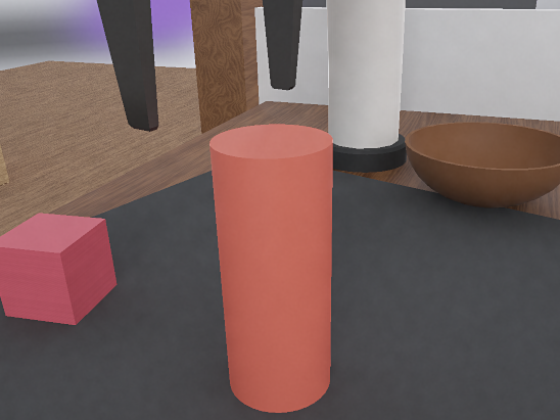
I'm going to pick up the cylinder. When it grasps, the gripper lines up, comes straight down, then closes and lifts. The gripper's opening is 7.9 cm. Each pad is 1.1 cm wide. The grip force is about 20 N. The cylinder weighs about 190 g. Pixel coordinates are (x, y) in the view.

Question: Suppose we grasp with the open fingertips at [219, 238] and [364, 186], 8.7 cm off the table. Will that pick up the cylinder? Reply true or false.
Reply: true
